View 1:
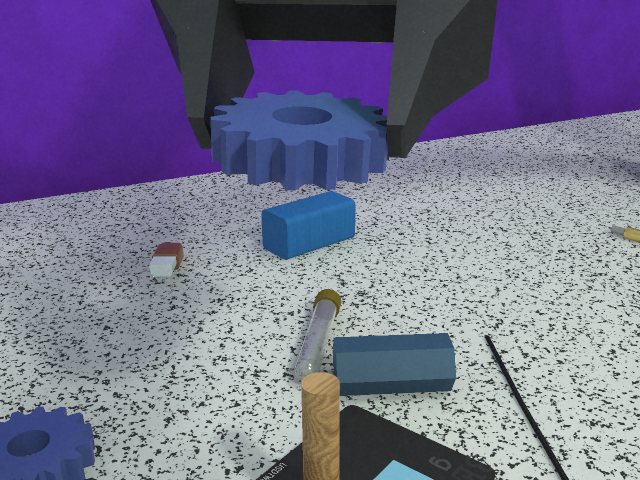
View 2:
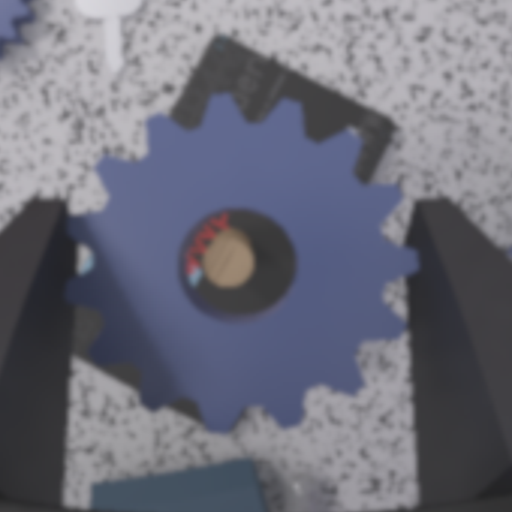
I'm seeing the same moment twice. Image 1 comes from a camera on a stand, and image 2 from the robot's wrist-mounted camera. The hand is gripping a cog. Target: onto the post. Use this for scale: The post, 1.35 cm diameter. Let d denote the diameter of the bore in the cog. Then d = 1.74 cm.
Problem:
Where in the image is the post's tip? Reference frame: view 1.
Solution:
(320, 383)

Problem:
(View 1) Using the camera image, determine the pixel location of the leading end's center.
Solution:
(300, 156)

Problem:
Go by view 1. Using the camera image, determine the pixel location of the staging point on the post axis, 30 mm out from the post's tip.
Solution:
(319, 307)

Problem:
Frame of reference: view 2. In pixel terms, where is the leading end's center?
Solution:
(242, 263)

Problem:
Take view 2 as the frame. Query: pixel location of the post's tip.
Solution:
(228, 262)

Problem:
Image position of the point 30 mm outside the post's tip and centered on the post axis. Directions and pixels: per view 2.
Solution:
(225, 274)

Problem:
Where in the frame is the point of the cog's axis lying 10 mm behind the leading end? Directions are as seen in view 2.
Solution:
(238, 265)

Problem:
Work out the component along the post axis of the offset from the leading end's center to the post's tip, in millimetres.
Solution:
84.1

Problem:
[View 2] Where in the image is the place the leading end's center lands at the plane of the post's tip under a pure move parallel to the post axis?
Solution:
(241, 235)

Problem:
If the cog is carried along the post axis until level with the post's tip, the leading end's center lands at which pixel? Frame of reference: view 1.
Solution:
(305, 394)

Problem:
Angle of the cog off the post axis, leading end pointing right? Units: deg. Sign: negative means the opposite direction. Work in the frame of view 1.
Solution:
-2

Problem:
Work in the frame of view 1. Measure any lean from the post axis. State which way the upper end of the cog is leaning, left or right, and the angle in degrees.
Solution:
Right, 2 degrees

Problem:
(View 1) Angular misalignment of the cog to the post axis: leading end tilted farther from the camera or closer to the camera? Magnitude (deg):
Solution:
4 degrees farther

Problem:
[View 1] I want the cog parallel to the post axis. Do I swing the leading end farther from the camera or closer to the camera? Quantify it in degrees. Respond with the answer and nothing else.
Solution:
4 degrees closer

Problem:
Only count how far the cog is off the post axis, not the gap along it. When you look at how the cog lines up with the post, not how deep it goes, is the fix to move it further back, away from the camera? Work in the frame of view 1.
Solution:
Yes

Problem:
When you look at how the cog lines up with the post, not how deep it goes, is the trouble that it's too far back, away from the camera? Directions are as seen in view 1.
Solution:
No

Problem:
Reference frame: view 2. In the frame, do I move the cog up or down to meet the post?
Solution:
down

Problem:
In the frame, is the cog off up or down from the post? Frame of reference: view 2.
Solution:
up
